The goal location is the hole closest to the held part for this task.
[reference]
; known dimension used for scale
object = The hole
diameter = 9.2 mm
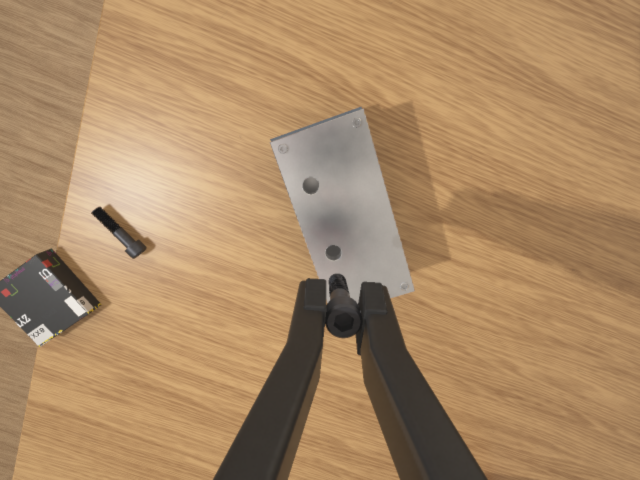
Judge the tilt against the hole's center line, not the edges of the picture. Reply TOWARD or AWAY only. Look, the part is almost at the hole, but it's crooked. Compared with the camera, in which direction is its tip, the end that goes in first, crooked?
AWAY

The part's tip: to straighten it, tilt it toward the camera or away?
Toward, by 3°.

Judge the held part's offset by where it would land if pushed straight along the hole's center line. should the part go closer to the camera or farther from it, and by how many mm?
farther from the camera, 1.6 mm

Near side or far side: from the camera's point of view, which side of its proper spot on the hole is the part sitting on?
Near side

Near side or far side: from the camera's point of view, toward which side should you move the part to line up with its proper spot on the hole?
Far side
